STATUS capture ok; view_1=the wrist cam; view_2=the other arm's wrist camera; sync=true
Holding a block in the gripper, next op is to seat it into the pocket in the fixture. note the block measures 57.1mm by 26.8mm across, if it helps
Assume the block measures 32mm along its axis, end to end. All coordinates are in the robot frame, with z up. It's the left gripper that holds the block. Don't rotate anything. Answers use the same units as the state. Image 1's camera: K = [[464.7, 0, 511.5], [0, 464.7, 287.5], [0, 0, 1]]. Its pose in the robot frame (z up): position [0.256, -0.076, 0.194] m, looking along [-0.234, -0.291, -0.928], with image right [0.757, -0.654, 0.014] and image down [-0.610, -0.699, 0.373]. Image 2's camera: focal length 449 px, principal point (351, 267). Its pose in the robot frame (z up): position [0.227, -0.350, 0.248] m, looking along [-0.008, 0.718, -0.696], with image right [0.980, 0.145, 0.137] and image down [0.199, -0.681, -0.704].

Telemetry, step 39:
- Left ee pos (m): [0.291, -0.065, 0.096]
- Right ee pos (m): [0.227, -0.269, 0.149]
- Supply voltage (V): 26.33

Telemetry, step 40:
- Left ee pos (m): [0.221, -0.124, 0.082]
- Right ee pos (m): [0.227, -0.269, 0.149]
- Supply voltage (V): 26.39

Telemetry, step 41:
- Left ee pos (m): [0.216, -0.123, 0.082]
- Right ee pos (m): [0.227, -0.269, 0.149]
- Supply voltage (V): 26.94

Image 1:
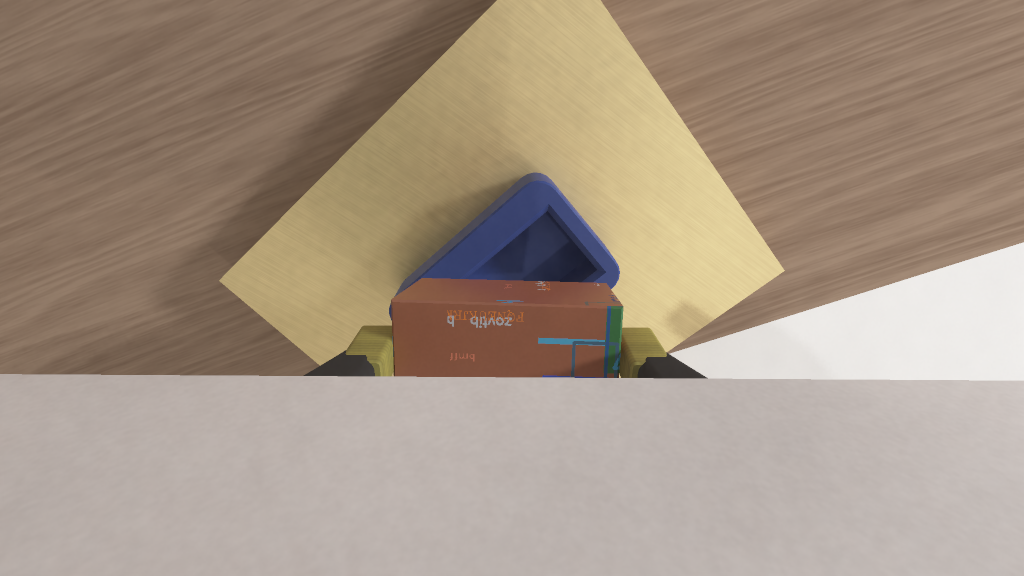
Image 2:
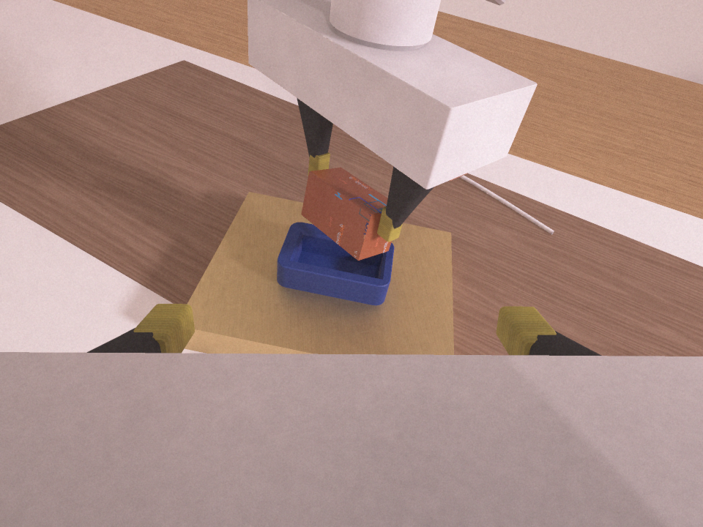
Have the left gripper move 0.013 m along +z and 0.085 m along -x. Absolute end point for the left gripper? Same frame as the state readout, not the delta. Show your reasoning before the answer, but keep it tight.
Now at [0.216, -0.123, 0.082]
Move by [-0.085, 0.000, 0.013]
x: 0.216 - 0.085 = 0.131
y: -0.123 + 0.000 = -0.123
z: 0.082 + 0.013 = 0.095
Final answer: [0.131, -0.123, 0.095]
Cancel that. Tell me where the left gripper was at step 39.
[0.291, -0.065, 0.096]
